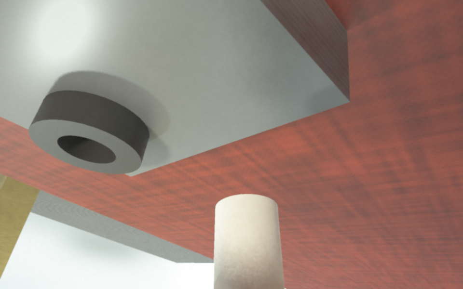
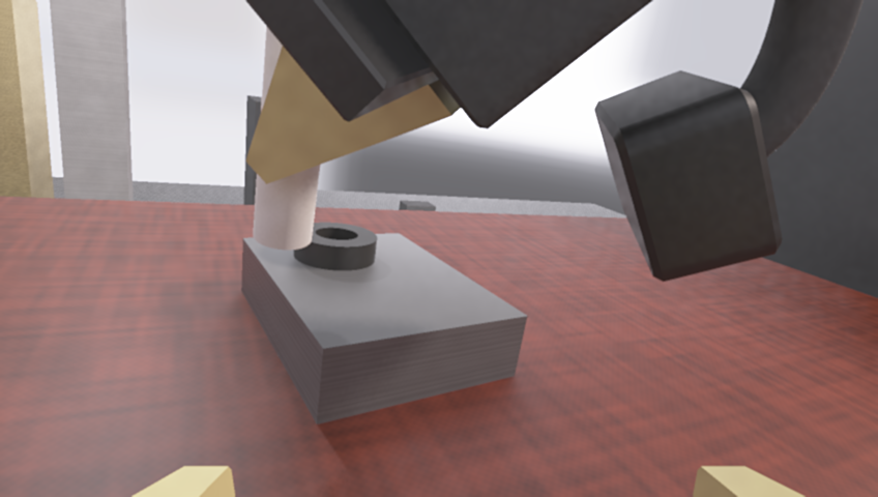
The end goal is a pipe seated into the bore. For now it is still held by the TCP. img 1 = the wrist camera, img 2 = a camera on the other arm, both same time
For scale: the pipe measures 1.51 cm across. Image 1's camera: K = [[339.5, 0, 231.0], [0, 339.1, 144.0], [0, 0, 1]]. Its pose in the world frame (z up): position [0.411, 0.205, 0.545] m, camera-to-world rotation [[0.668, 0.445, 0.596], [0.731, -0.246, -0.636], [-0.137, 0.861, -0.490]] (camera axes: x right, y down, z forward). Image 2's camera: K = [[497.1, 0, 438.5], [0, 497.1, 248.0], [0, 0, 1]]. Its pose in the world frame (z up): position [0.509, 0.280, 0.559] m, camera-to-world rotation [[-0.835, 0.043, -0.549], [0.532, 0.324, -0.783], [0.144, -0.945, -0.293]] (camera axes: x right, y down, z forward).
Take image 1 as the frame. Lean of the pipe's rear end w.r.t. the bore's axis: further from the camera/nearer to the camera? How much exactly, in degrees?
8° nearer
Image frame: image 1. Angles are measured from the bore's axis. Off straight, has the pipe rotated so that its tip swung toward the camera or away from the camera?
Away from the camera
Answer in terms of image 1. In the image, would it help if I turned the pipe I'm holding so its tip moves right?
Yes
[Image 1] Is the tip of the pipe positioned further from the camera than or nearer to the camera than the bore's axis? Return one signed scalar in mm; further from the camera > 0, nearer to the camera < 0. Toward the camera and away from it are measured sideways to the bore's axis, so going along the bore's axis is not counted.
-12.6
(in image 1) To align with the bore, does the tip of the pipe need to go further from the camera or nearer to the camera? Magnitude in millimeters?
12.6 mm further
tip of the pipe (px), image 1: (246, 208)
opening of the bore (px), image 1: (87, 150)
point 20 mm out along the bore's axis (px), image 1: (58, 222)
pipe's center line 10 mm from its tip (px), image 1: (247, 249)
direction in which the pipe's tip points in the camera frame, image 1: [0.00, -0.81, 0.58]
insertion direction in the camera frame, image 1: [0.14, -0.86, 0.49]
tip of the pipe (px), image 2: (282, 236)
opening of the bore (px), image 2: (336, 233)
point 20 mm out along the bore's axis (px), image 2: (341, 179)
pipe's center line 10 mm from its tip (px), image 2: (285, 202)
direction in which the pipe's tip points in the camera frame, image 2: [-0.22, 0.88, 0.43]
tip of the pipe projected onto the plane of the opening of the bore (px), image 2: (280, 272)
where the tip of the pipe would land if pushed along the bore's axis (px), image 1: (251, 169)
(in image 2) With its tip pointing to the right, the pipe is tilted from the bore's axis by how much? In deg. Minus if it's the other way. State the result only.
-2
